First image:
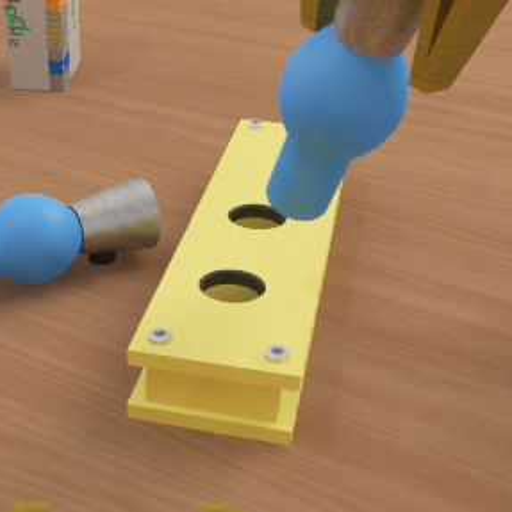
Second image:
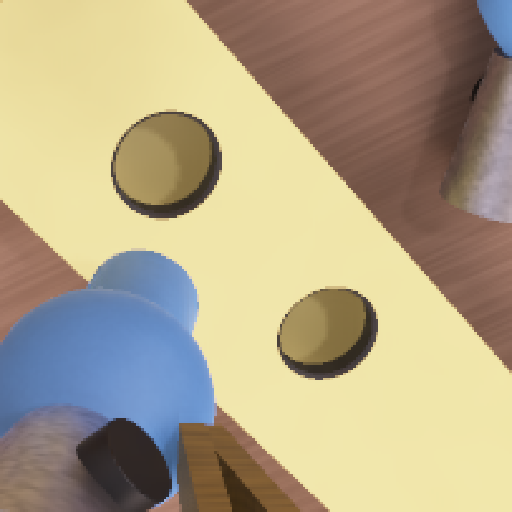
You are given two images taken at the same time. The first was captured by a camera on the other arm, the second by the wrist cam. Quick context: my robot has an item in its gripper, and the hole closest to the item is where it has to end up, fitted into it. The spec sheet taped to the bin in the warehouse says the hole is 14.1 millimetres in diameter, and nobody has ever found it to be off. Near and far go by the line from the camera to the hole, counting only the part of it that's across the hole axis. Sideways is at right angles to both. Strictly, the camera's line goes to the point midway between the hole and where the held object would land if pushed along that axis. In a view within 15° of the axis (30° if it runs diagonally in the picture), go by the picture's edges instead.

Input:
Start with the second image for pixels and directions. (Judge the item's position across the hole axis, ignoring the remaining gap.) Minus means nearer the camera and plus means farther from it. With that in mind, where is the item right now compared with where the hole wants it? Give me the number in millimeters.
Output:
+5 mm

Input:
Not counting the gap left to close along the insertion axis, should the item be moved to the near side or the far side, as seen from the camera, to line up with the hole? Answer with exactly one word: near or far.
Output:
near

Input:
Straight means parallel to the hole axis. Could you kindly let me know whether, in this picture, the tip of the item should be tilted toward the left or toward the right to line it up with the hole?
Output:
The tip should be tilted toward the left.

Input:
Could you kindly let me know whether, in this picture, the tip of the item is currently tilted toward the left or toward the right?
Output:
The tip is tilted toward the right.

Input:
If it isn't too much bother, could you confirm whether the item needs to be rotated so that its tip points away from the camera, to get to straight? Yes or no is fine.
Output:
No

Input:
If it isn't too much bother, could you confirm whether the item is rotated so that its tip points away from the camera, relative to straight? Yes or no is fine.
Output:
Yes

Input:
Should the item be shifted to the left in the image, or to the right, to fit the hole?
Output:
It should be shifted to the right.

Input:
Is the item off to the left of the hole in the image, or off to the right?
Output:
It's off to the left.
